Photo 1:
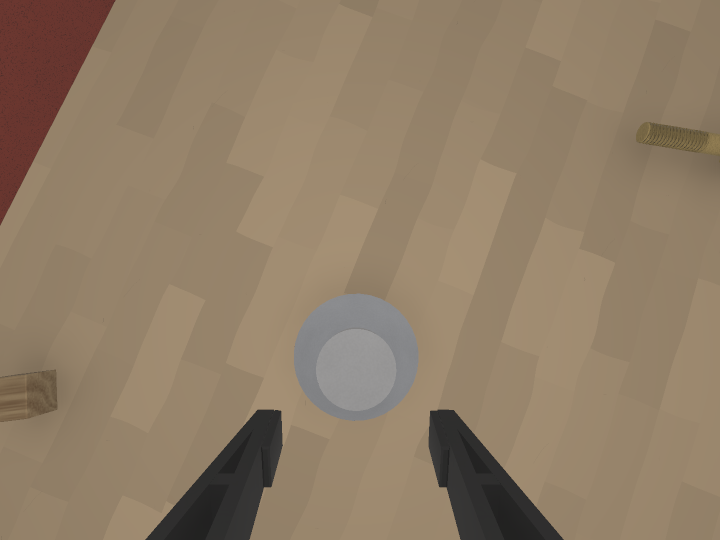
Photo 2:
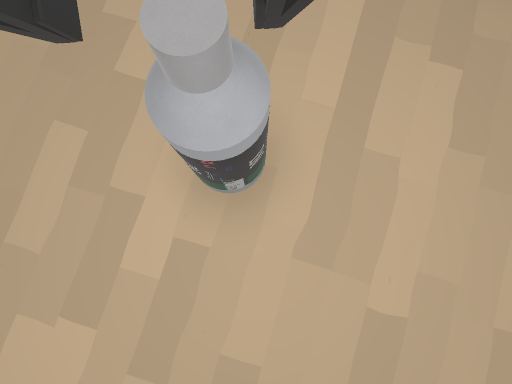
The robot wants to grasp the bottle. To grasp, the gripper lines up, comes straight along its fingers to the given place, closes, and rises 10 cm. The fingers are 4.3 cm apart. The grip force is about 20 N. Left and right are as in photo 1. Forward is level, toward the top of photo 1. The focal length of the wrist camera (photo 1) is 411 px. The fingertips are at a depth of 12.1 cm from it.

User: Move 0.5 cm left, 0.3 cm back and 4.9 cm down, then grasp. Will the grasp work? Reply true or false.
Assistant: false

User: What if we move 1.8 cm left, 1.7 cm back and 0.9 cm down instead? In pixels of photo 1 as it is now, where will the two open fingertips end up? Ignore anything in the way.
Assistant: (228, 476) and (367, 476)

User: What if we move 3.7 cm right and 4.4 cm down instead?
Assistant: (394, 398) and (501, 398)

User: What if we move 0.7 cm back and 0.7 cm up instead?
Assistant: (277, 460) and (433, 460)

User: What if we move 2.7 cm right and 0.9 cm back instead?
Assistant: (373, 459) and (520, 459)

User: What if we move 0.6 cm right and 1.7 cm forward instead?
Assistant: (304, 366) and (448, 367)

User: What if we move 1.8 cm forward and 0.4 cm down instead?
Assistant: (286, 364) and (426, 365)

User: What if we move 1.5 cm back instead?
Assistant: (281, 479) and (429, 479)

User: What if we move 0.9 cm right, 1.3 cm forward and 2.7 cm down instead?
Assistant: (320, 370) and (439, 370)
